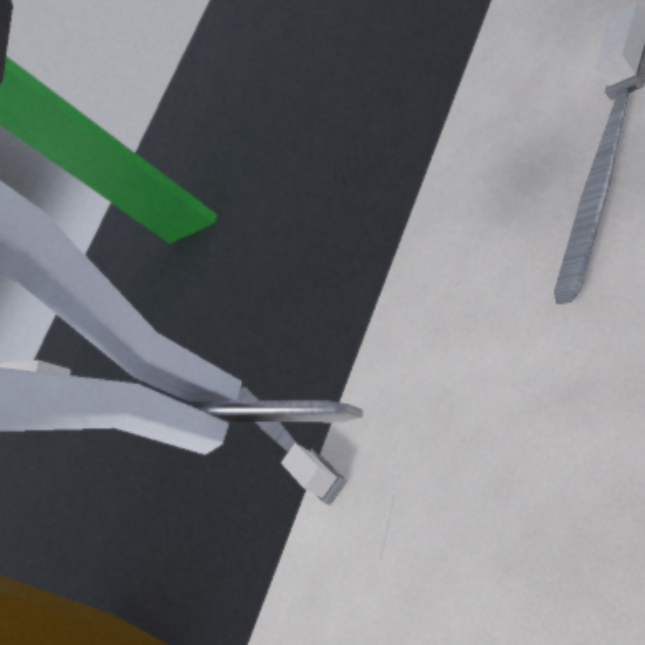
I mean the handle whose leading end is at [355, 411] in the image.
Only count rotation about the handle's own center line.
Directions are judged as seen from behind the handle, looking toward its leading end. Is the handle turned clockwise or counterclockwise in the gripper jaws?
Clockwise
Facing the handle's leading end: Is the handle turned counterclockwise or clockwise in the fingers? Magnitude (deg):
Counterclockwise, 16.8 degrees
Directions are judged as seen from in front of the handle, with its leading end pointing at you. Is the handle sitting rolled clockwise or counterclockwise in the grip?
Counterclockwise
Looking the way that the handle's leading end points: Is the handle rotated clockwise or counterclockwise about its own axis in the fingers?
Clockwise
